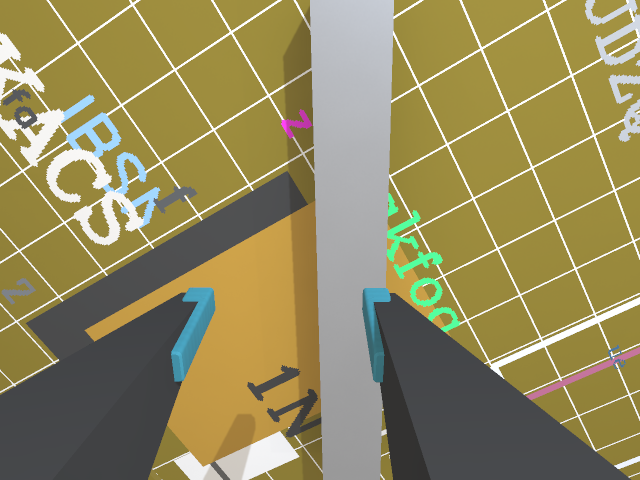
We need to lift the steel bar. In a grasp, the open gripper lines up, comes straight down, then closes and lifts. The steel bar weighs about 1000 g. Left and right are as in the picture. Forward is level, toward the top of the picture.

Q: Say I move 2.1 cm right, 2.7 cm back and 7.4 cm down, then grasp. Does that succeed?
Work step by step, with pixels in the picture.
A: Open fingertips: (301, 277) and (394, 277)
Their height above the table: 1.4 cm
Way in: clear.
The fingers overlap it by 0.5 cm from their tips.
Width at the pads: 3.0 cm
Once gripped, the pads press on it head-on.
Weight: about 1000 g
Center of mass: (350, 275), 0.1 cm horizontally from the middle of where it's gripped
The pads can hold that.
Answer: Yes

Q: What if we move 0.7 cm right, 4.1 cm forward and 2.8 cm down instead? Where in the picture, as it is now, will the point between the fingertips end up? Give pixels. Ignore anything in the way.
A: (313, 139)

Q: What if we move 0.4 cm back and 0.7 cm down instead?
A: (290, 299)

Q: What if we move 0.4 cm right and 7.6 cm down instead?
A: (309, 218)

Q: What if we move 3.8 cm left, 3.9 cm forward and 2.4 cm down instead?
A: (168, 149)
